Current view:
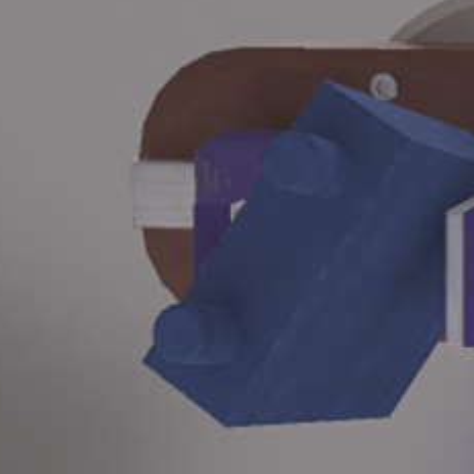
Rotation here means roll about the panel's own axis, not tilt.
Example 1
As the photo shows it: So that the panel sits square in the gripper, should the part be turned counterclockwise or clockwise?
counterclockwise

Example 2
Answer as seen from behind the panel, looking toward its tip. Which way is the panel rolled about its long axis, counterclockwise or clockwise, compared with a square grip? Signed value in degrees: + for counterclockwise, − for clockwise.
32

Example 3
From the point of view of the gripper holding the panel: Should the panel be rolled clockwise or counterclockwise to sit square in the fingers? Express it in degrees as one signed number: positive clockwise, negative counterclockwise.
32

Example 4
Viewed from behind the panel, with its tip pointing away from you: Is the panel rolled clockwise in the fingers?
no
